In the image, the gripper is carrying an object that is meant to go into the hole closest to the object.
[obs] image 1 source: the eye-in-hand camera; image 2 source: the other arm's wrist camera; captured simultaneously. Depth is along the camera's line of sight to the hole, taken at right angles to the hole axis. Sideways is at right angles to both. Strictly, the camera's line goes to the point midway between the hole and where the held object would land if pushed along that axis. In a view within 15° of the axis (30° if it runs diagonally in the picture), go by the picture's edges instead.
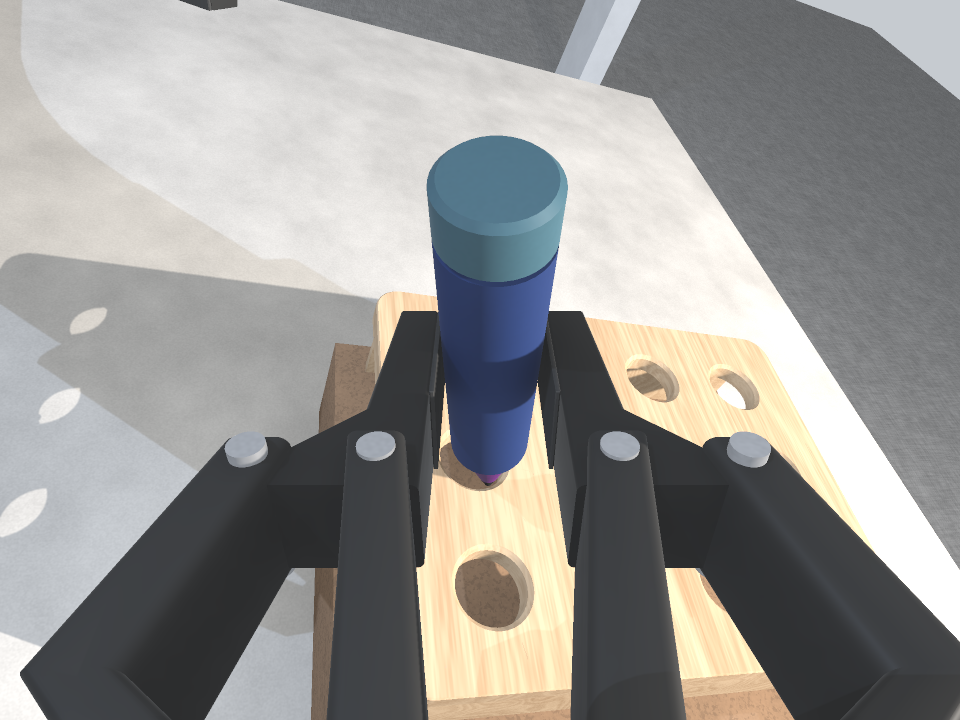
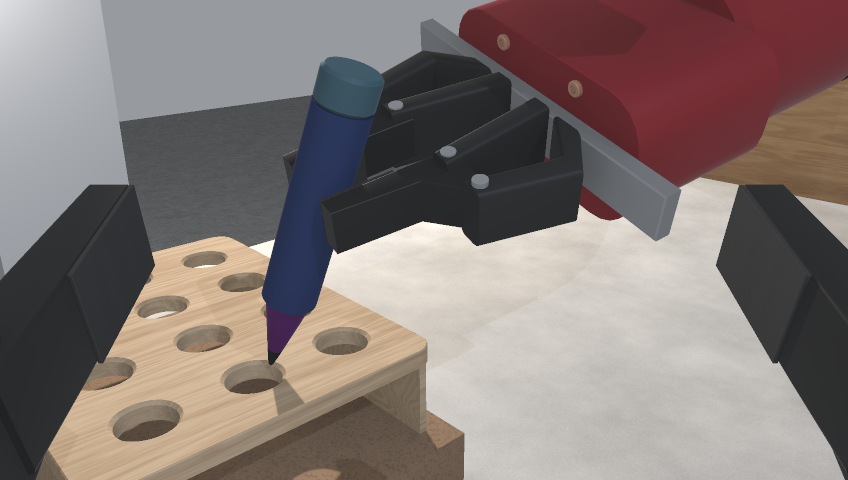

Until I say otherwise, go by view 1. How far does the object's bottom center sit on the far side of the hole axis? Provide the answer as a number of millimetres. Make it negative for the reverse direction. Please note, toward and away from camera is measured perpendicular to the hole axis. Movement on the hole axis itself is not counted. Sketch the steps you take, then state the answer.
View 1: bottom at (488, 483), hole at (474, 456)
View 2: bottom at (271, 363), hole at (253, 376)
Let g be the gap along the axis, d the offset away from view 1's camera, and s the offset to the right in view 1
s ≈ 6.7 mm
In view 1 it looks -3.8 mm out along the axis: 0.6 g + 0.8 d - 0.03 s = -3.8
In view 2 it looks 3.3 mm out along the axis: 0.86 g + 0.08 d + 0.5 s = 3.3
Solving: g = 0.4 mm, d = -4.8 mm
=> -4.8
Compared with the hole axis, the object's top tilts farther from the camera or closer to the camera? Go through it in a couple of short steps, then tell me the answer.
Bottom at (488, 483)
50 mm back along its center line: (490, 387)
If it were straight, that would be at (570, 360)
The difference has a component of 53.3 px closer to the camera
At about 3.61 px/mm, that's 53.3 / 3.61 = 14.8 mm
Its top leans asin(14.8 / 50) = 17° that way, so its bottom points farther from the camera
=> closer
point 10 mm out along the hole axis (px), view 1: (486, 436)
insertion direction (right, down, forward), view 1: [-0.32, 0.63, 0.71]
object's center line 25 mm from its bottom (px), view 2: (288, 302)
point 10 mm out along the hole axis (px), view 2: (250, 347)
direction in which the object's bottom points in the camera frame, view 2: [-0.31, 0.82, 0.48]
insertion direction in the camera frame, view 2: [0.00, 0.94, 0.35]
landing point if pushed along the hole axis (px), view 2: (271, 364)
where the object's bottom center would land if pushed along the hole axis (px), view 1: (487, 483)
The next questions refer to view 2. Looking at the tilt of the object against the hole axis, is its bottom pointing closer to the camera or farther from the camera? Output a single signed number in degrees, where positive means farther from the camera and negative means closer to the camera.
14
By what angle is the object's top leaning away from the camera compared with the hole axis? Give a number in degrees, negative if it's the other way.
-14
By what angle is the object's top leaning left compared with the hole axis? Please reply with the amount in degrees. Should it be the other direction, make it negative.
-15
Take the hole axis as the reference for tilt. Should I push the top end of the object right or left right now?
Left
